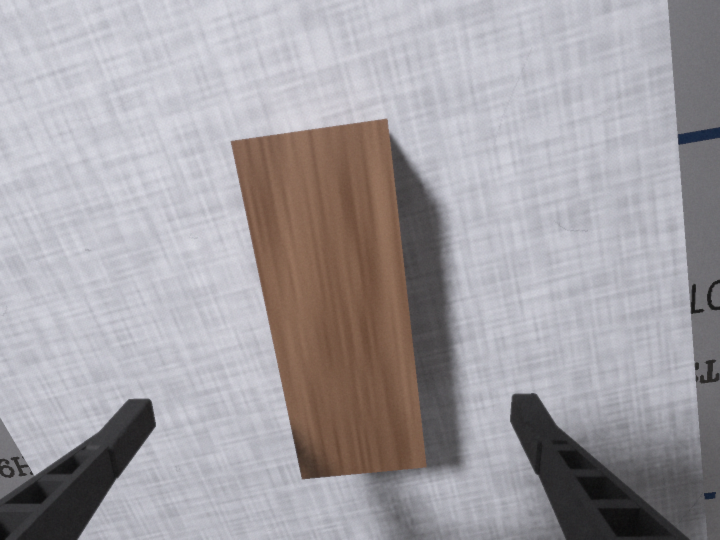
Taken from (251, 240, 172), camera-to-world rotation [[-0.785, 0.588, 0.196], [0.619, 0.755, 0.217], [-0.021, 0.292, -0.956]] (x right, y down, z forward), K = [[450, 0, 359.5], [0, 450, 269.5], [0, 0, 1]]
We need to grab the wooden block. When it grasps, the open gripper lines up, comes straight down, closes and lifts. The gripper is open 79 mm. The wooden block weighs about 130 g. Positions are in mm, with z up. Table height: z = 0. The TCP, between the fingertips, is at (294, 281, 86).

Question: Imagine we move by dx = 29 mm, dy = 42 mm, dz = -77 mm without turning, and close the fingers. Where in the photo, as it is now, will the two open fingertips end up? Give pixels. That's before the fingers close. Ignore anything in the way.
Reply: (262, 408) and (451, 405)

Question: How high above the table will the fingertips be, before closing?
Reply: 9 mm

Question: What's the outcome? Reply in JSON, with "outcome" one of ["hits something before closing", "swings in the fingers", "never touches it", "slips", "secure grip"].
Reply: {"outcome": "secure grip"}
